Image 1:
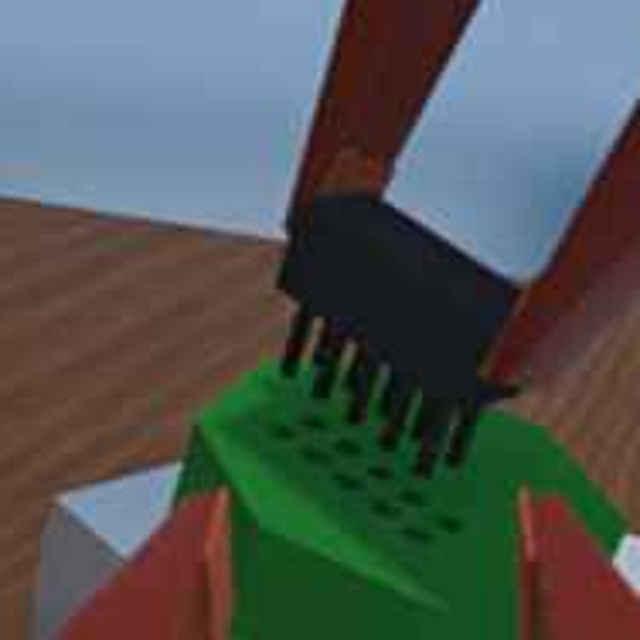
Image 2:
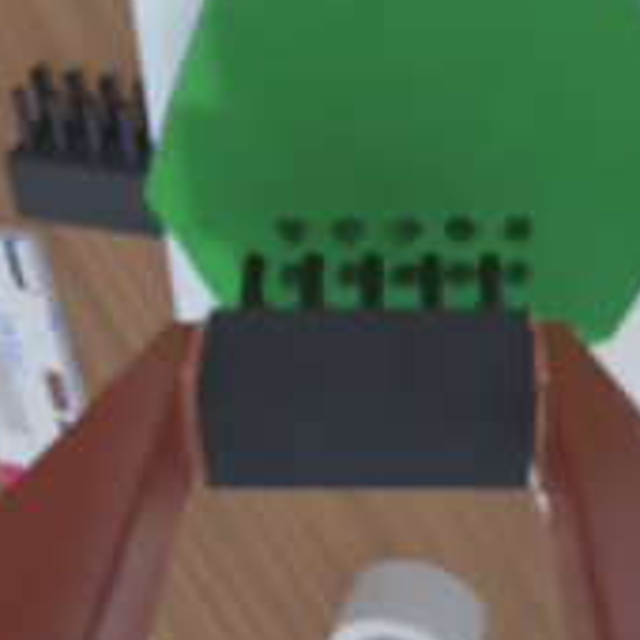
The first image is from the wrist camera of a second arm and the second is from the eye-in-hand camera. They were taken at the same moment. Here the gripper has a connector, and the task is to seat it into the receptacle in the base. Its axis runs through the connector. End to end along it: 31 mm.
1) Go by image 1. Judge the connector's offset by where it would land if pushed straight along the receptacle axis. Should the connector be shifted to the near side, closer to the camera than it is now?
Yes
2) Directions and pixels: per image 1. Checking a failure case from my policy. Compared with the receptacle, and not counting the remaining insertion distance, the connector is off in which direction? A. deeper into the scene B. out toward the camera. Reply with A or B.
A
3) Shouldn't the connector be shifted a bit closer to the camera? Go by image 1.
Yes
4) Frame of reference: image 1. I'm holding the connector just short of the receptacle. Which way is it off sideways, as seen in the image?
Left.
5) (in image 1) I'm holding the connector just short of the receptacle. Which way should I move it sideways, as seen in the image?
Right.
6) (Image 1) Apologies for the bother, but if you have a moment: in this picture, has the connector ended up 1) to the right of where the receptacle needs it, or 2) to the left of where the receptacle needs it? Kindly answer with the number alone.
2
